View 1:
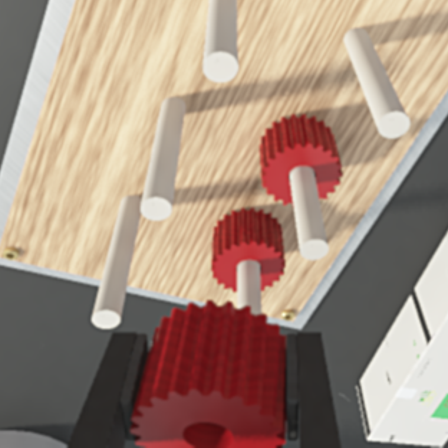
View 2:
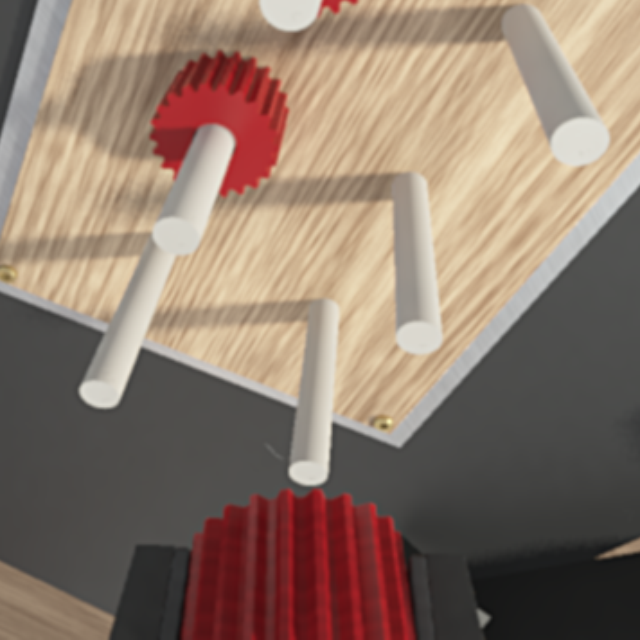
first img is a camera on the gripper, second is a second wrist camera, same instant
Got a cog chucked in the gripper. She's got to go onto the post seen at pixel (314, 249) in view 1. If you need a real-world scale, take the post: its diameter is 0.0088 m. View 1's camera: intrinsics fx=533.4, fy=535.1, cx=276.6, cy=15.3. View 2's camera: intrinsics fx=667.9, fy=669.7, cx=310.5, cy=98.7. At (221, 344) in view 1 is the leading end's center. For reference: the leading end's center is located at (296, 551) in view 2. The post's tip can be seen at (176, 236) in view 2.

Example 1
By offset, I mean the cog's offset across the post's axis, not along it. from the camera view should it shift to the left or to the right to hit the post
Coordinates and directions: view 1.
to the right
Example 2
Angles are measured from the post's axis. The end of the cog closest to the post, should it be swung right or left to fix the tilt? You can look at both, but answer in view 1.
It should be swung left.
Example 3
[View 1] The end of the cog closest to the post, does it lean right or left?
It leans right.
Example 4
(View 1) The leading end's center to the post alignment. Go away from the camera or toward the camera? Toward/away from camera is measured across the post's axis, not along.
Away
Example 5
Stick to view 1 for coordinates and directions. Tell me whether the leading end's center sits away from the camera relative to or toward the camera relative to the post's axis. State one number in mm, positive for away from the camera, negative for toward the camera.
-21.6
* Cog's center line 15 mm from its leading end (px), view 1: (209, 421)
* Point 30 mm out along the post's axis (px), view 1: (330, 346)
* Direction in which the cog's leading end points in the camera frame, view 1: [0.05, -0.44, 0.90]
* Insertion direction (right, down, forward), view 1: [-0.07, -0.44, 0.90]
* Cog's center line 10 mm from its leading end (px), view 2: (297, 635)
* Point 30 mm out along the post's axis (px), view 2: (120, 374)
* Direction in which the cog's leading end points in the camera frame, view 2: [-0.03, -0.48, 0.87]
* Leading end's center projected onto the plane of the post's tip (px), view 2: (319, 328)
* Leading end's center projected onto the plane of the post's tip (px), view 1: (223, 205)
